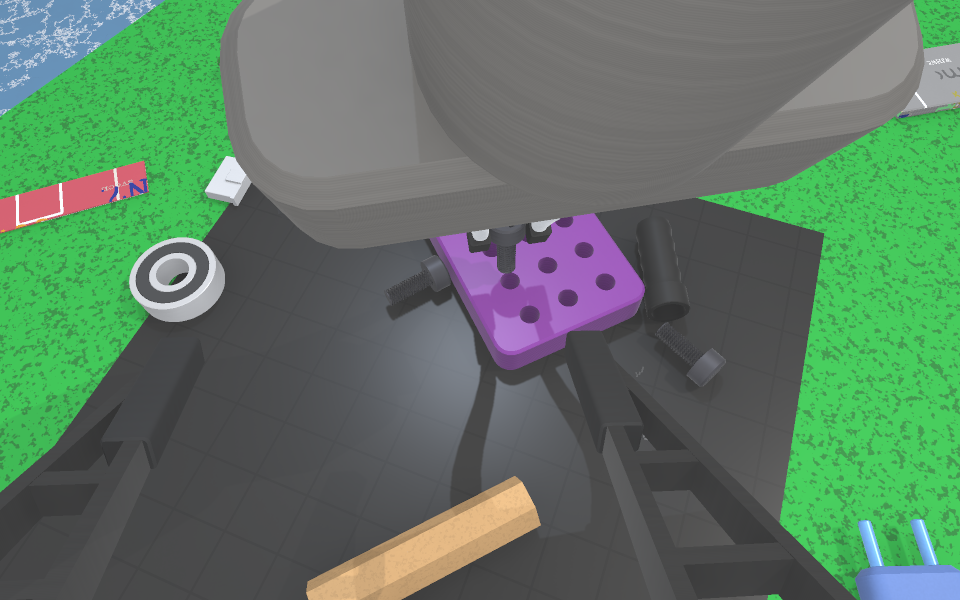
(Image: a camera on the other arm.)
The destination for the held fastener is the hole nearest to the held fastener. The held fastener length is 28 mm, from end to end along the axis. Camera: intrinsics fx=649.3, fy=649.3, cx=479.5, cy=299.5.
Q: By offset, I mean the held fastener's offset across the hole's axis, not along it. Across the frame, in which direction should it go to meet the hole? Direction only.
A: right
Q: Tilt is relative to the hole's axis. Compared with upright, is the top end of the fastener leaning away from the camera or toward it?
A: away
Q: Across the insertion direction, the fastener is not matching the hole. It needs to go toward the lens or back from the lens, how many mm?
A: Toward the lens, 1.8 mm.
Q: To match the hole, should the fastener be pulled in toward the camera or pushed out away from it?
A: Pulled in
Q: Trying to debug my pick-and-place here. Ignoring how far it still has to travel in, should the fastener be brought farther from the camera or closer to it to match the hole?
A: Closer
